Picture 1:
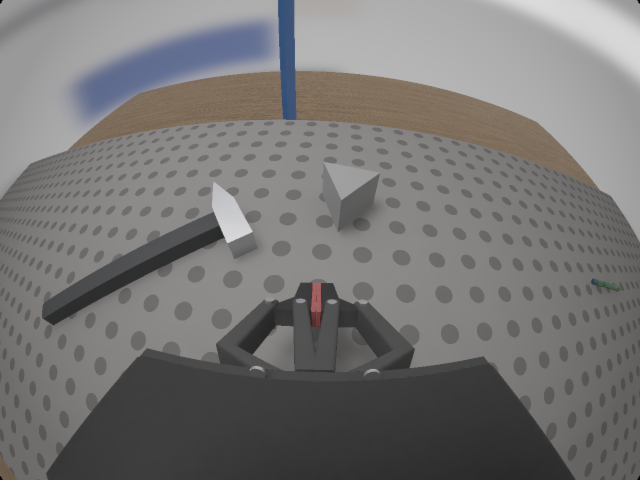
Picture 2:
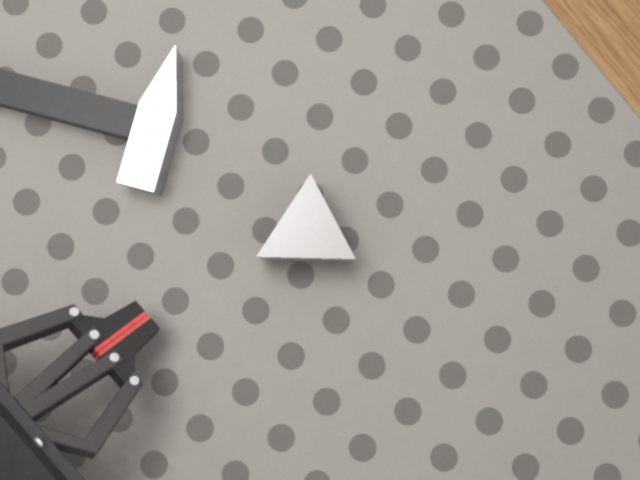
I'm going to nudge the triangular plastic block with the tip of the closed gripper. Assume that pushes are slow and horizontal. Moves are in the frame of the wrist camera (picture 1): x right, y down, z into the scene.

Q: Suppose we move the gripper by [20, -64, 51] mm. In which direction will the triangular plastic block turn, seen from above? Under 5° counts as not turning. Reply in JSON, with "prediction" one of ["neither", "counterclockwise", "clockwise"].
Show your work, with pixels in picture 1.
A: The push goes from [316, 289] to [342, 197].
In picture 1, it goes mostly up.
The center of mass is at [346, 193]. Projected to the push's height, it's at [347, 188].
The push's line passes through the center of mass.
Pushing up, through the center of mass, slides it with almost no turn.
Answer: {"prediction": "neither"}
